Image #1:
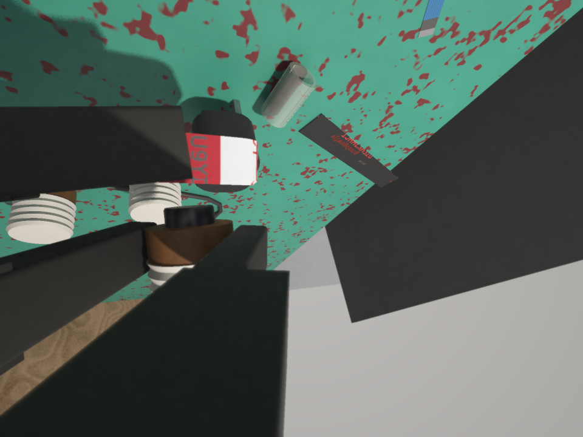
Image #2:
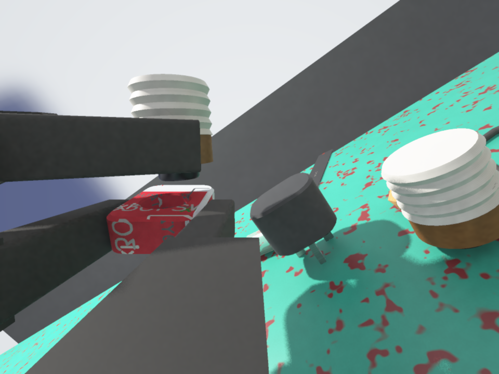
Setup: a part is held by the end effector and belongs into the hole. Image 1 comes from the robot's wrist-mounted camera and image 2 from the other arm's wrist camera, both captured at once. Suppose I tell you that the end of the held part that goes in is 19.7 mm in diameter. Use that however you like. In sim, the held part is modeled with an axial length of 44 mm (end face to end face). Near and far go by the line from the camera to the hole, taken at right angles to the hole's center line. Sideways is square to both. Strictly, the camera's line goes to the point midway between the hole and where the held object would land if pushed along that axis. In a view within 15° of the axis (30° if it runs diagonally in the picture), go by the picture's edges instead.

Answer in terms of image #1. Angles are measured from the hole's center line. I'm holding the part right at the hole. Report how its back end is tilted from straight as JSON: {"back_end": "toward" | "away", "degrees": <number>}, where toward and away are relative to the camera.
{"back_end": "toward", "degrees": 2}
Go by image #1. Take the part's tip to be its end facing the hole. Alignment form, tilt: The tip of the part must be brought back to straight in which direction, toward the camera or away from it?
The tip must be brought back 2° toward the camera.
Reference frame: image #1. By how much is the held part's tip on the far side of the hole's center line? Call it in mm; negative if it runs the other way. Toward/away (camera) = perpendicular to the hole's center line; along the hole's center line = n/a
6.0
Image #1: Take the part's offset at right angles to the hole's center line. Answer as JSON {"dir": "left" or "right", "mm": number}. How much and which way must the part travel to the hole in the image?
{"dir": "left", "mm": 5.9}
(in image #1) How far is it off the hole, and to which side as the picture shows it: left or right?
5.9 mm to the right
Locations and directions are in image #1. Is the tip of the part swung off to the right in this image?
No.
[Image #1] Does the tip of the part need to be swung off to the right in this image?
Yes.
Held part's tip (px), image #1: (189, 206)
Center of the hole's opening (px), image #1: (172, 182)
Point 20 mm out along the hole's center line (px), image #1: (173, 234)
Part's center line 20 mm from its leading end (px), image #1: (193, 253)
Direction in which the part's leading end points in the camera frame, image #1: [-0.05, -0.99, -0.12]
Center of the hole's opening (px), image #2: (165, 200)
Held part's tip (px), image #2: (179, 178)
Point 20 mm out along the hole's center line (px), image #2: (161, 159)
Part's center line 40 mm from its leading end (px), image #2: (170, 93)
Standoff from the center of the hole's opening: 9.7 mm
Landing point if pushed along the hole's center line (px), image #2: (181, 196)
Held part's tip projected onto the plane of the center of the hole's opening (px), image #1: (188, 183)
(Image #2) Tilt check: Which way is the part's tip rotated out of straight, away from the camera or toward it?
The tip is rotated 5° toward the camera.
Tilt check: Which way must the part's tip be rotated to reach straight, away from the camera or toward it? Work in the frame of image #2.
The tip must be rotated 5° away from the camera.
